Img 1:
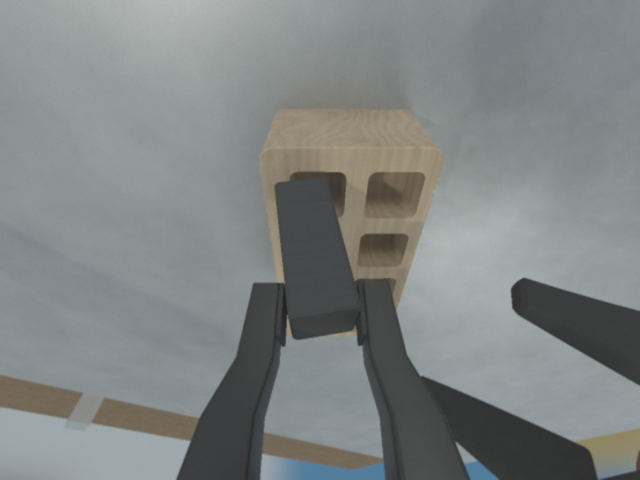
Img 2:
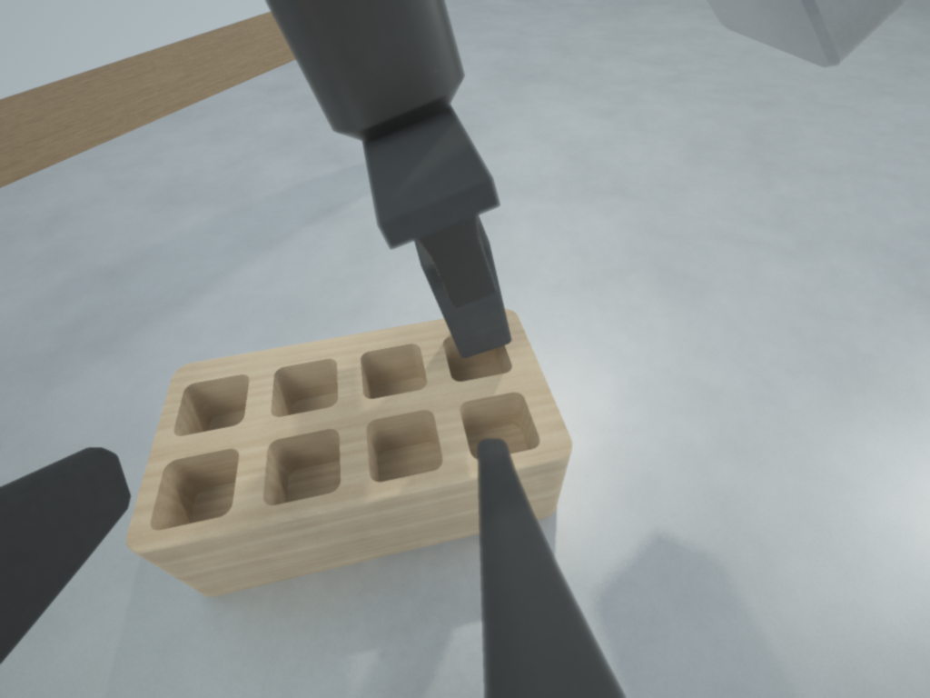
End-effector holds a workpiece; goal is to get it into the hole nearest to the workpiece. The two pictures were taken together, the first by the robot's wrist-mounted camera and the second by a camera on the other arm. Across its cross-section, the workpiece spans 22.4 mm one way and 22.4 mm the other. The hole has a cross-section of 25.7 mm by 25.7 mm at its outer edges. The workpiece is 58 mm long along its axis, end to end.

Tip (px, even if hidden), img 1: (301, 197)
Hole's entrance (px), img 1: (318, 196)
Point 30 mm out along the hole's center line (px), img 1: (318, 238)
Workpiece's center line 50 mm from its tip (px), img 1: (320, 301)
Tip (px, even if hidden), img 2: (480, 330)
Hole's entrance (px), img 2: (476, 354)
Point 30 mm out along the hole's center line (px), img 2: (475, 301)
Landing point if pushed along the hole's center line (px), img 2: (480, 340)
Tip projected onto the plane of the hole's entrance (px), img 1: (302, 190)
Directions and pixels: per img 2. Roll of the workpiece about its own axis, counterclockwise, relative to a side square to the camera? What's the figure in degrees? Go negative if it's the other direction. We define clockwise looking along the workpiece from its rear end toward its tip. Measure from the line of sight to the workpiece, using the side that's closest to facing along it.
0
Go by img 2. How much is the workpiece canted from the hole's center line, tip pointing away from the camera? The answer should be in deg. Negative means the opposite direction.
12
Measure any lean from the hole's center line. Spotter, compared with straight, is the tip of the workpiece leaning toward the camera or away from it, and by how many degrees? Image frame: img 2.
Away from the camera, 12°
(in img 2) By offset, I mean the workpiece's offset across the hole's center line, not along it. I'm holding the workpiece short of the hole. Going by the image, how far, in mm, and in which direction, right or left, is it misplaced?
1.8 mm, right
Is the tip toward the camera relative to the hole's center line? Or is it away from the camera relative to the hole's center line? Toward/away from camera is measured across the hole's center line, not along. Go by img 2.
Away
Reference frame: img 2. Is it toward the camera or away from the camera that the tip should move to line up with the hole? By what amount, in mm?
Toward, 7.8 mm
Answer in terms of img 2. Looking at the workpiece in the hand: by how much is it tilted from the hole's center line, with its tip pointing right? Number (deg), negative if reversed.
10
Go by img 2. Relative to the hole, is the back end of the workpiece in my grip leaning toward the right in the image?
No
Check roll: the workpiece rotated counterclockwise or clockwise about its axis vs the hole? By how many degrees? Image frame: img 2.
Counterclockwise, 1°
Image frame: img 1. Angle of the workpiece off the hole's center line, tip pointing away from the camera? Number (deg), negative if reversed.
-12
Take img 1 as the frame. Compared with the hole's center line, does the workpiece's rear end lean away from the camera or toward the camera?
Away
